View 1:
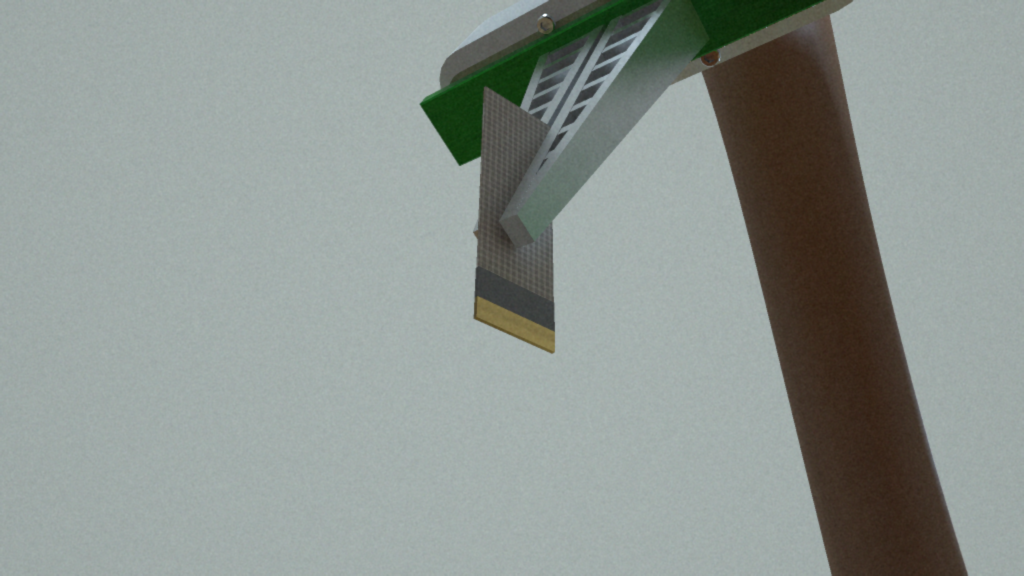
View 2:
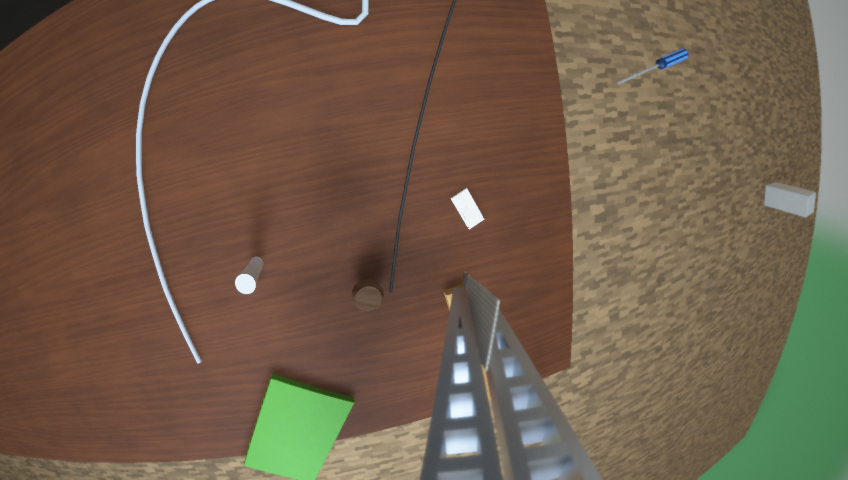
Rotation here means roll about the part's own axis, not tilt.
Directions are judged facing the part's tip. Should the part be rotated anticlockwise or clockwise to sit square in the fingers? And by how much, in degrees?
13° clockwise
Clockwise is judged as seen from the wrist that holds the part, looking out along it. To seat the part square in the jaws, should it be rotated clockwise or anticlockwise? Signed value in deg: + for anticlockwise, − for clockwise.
+13
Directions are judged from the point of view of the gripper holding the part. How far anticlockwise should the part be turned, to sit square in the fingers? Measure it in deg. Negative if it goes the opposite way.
+13
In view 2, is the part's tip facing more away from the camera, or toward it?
Away
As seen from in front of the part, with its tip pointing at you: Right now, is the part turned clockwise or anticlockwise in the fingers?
Anticlockwise
